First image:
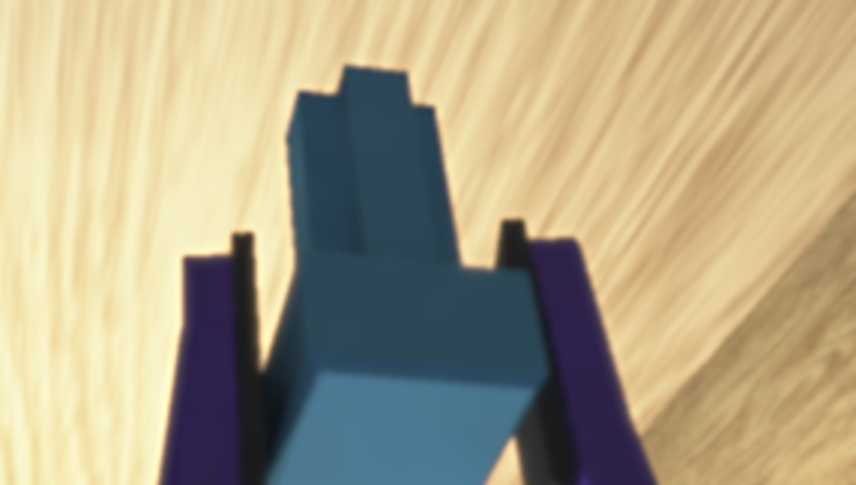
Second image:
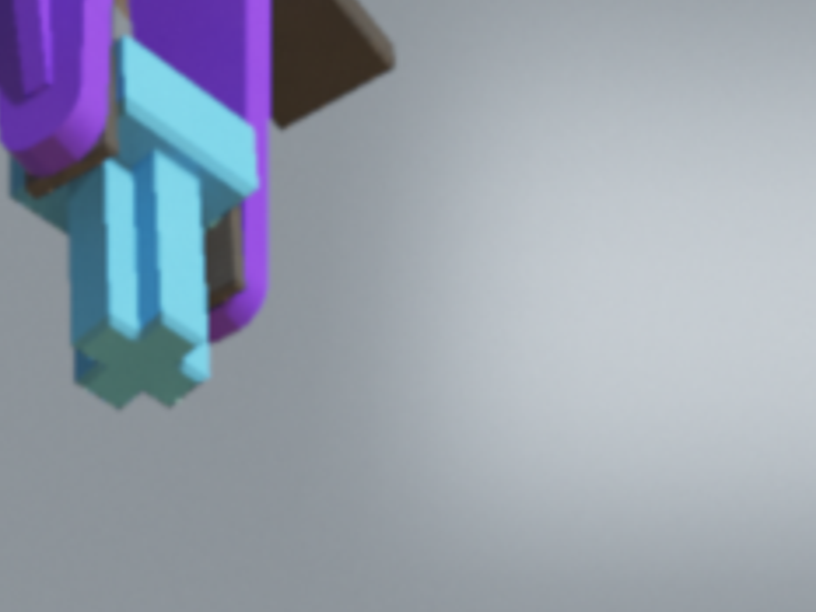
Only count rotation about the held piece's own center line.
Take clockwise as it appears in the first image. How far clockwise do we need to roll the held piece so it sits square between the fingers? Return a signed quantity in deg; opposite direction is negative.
-12.0
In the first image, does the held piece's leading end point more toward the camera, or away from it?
away
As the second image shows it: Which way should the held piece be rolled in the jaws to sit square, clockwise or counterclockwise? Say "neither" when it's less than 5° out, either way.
clockwise
